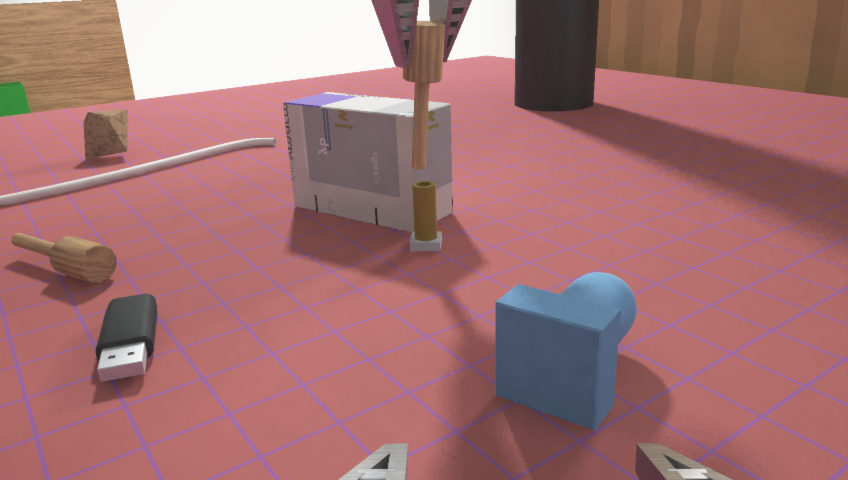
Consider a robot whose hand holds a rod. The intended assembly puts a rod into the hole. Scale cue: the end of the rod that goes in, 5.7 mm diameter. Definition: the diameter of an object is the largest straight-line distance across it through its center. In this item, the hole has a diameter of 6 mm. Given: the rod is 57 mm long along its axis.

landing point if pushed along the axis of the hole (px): (419, 182)
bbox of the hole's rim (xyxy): [416, 181, 431, 186]
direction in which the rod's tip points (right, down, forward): [-0.05, 0.90, 0.43]
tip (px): (418, 167)
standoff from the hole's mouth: 6.4 mm
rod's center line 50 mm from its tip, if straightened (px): (413, 41)
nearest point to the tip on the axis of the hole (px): (423, 168)
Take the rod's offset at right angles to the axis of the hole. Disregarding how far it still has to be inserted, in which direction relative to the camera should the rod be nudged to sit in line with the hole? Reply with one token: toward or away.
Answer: toward
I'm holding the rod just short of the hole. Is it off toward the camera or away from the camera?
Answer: It's off away from the camera.
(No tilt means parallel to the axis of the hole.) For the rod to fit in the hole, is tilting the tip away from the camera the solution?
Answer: No
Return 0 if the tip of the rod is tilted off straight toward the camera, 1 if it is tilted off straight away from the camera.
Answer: 1
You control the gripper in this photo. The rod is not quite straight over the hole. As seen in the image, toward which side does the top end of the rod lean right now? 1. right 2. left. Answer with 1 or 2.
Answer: 1
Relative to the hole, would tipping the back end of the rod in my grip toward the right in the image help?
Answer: No
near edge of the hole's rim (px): (424, 186)
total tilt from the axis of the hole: 6°
